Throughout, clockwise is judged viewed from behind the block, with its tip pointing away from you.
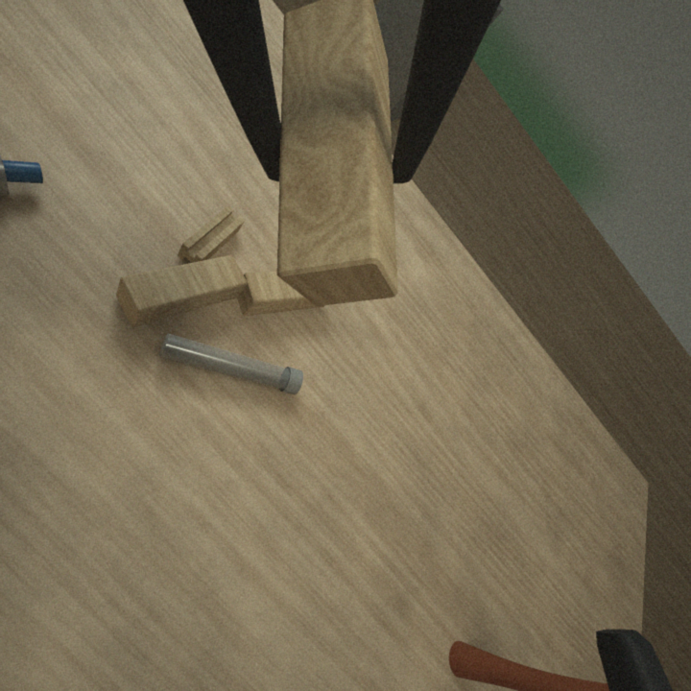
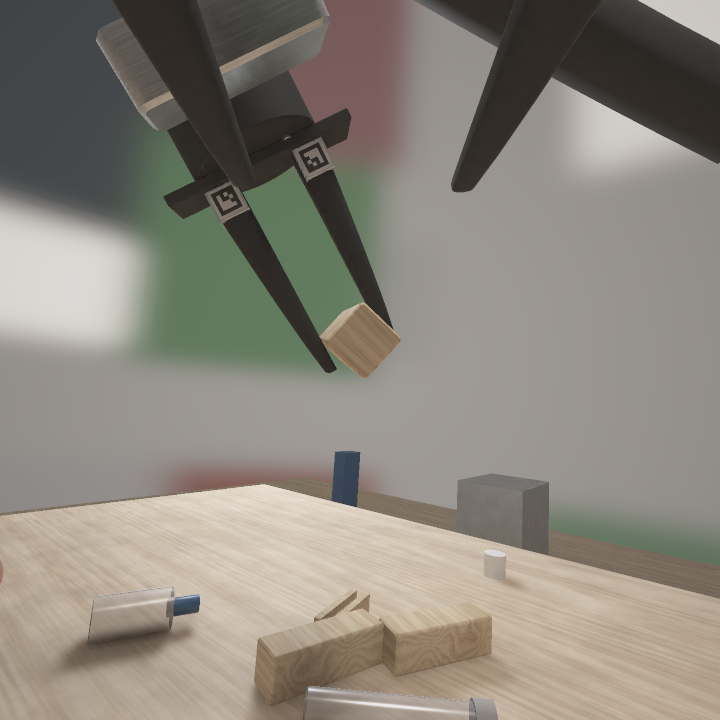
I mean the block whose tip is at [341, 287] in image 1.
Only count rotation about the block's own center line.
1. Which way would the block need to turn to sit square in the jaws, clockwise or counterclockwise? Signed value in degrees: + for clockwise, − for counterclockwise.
-19
